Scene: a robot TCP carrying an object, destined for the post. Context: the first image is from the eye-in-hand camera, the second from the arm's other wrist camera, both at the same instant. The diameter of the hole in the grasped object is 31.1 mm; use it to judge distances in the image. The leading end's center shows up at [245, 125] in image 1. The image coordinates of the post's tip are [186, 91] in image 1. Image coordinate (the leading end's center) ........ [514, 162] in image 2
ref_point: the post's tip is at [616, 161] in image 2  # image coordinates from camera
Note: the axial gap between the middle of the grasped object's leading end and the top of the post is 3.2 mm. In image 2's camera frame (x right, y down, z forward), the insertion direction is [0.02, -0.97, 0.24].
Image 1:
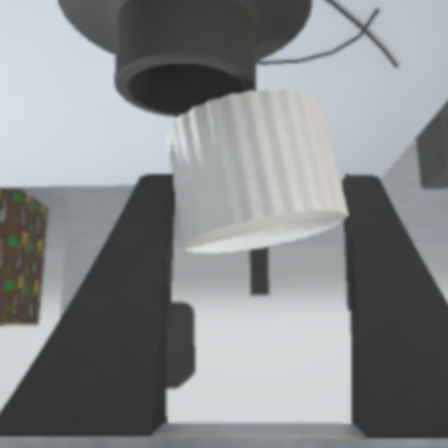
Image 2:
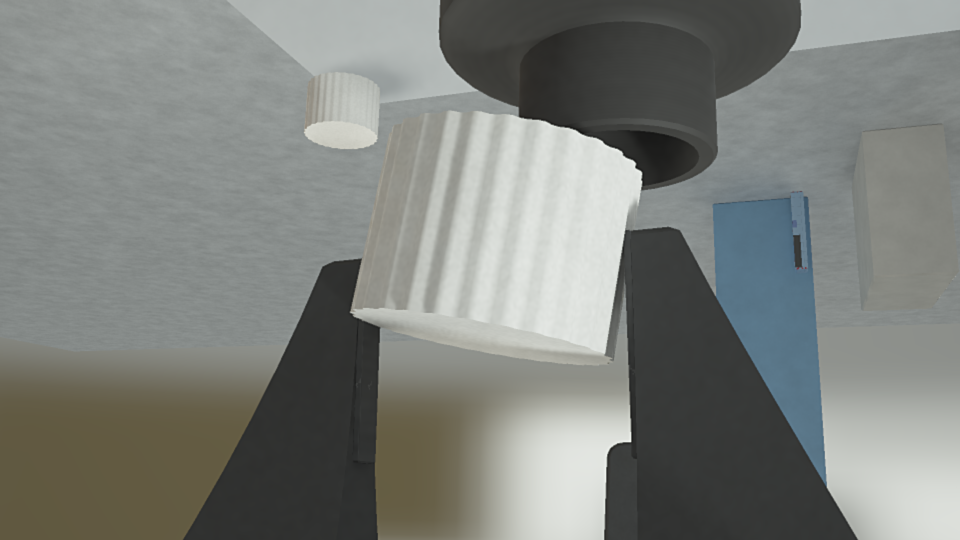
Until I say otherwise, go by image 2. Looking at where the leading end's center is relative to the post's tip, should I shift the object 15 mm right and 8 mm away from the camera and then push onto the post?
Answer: Not yet. Tilt the object's tail end 9° right, pivoting on its leading end. Then make that move, and push it straight on.
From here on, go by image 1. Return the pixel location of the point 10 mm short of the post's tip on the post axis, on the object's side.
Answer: [185, 135]
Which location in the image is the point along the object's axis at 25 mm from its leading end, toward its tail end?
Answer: [265, 229]
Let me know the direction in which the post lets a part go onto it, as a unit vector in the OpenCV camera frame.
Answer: [-0.02, -0.96, 0.27]
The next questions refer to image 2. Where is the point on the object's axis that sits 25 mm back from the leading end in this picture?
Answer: [482, 332]
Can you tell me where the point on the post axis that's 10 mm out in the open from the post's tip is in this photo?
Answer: [616, 224]
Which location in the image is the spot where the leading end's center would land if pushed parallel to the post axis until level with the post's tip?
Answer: [515, 141]
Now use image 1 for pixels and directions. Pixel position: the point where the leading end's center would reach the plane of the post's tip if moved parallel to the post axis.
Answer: [244, 113]
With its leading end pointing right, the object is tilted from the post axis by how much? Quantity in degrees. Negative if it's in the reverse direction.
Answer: -10
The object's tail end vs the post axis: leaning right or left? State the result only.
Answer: right
